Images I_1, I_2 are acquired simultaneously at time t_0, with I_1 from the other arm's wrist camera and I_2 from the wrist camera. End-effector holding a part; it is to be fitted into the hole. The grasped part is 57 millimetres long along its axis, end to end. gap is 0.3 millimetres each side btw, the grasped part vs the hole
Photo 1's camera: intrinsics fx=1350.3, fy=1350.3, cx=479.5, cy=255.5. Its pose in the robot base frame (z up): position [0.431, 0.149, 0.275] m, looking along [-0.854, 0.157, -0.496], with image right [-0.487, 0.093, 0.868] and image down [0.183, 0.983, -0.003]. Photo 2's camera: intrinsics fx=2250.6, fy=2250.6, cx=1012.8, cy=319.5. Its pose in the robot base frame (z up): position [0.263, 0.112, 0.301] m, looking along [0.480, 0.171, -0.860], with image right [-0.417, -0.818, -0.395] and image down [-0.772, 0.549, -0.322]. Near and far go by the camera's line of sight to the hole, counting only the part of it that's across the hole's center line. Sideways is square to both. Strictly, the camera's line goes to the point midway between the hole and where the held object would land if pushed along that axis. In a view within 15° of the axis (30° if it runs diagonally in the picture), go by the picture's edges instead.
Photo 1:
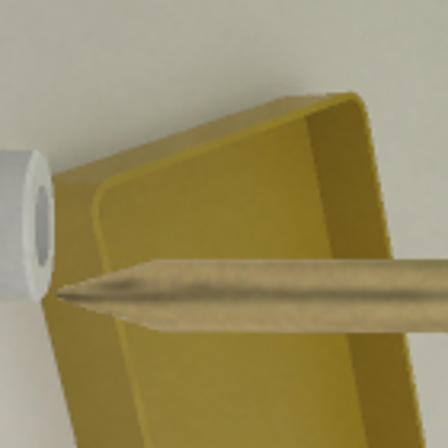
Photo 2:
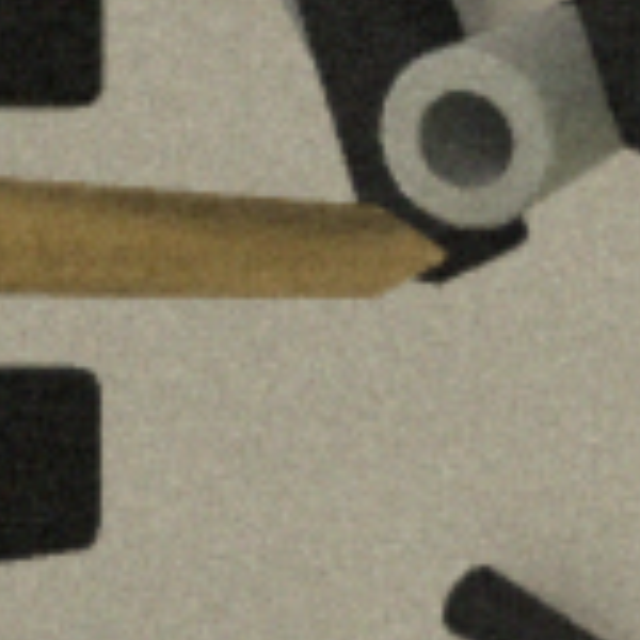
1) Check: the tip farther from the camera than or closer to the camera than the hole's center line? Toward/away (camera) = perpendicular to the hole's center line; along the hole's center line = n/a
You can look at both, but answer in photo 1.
Farther

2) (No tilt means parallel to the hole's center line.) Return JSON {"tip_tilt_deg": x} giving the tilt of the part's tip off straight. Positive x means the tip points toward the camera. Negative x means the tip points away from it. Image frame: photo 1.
{"tip_tilt_deg": -17}

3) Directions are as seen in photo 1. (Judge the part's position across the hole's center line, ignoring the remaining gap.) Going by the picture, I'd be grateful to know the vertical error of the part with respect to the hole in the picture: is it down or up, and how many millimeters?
Down, 5 mm

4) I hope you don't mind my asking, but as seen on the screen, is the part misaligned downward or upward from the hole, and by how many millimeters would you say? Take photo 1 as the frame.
Downward, 5 mm
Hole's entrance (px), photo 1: (42, 226)
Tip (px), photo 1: (59, 294)
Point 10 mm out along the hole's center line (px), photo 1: (173, 226)
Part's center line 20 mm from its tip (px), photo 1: (293, 295)
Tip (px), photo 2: (439, 255)
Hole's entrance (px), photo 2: (465, 140)
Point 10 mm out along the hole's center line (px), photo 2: (402, 173)
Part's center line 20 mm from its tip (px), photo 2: (257, 247)
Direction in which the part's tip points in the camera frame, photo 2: [0.28, -0.01, 0.96]
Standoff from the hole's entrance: 0 mm
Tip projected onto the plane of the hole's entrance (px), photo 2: (441, 253)
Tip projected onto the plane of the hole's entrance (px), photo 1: (55, 294)

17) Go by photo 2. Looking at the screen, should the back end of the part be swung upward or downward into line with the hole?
downward

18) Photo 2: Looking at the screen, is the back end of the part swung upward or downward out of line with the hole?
upward
